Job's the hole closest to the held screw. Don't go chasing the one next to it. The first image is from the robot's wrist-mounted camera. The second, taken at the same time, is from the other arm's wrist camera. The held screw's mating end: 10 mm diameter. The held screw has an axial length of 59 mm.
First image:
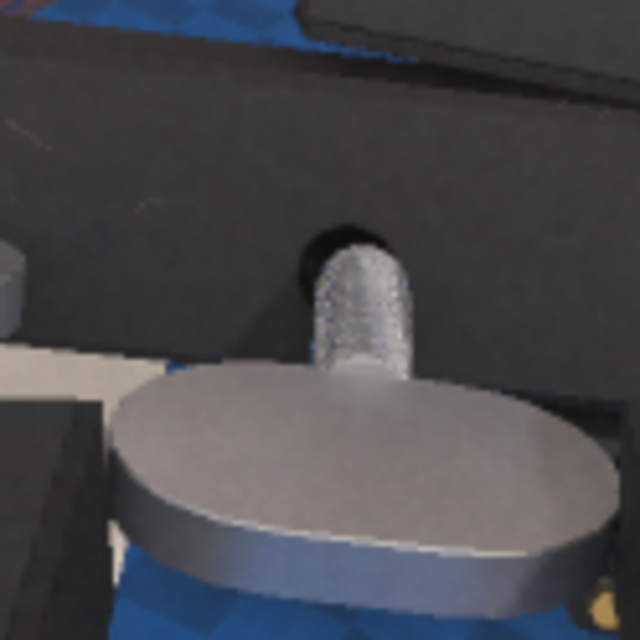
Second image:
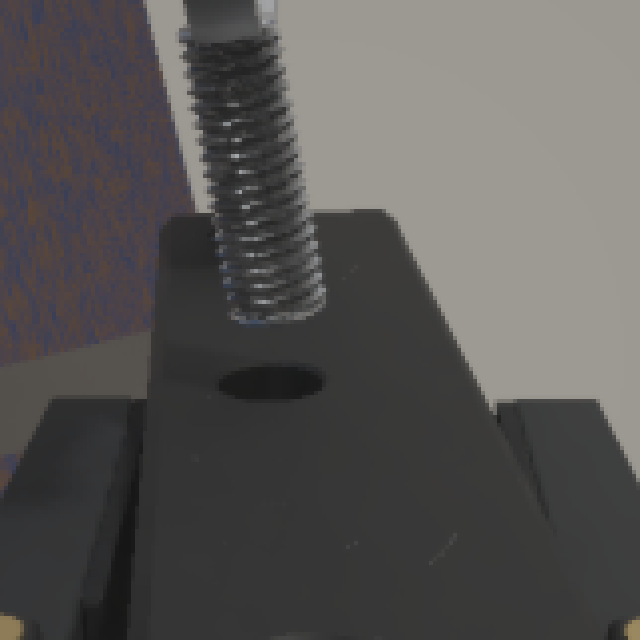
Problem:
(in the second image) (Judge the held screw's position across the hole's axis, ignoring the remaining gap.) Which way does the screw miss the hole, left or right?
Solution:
right
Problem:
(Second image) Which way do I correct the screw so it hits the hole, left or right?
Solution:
left
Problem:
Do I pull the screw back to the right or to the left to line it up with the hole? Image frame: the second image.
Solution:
left
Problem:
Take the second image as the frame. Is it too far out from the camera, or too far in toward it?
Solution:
Too far in toward the camera, 1.2 mm.
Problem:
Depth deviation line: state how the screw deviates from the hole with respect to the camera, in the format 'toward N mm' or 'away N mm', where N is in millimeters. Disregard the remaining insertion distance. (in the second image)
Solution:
toward 1.2 mm
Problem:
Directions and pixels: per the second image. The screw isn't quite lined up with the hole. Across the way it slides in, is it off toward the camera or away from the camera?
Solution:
toward
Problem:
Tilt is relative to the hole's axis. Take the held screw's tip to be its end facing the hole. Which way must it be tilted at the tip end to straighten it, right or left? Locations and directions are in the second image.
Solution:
left
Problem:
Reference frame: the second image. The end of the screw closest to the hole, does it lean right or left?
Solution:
It leans right.
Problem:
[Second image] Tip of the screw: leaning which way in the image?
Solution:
Right
